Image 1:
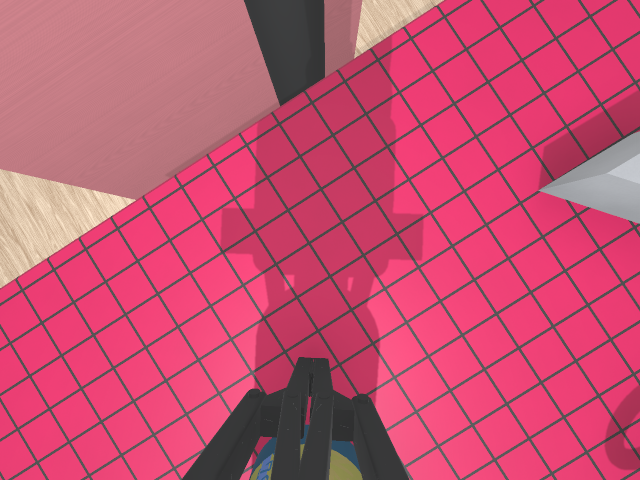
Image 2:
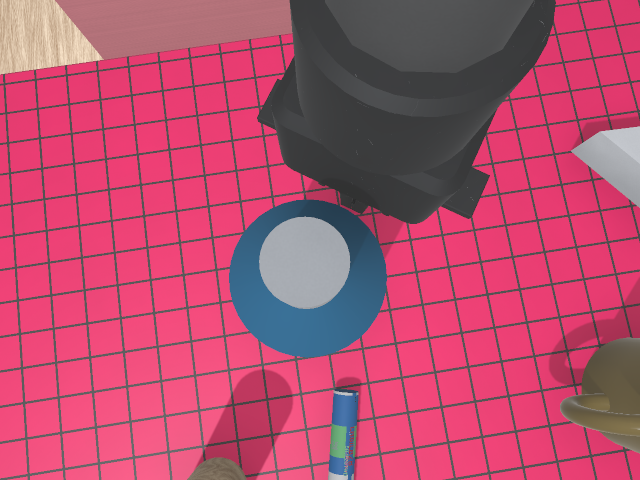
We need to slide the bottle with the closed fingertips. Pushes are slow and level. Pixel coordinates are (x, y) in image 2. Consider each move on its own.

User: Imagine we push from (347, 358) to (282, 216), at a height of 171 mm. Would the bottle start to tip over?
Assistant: Yes

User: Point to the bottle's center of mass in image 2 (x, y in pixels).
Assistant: (309, 284)

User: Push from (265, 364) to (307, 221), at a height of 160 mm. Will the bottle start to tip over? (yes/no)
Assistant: yes
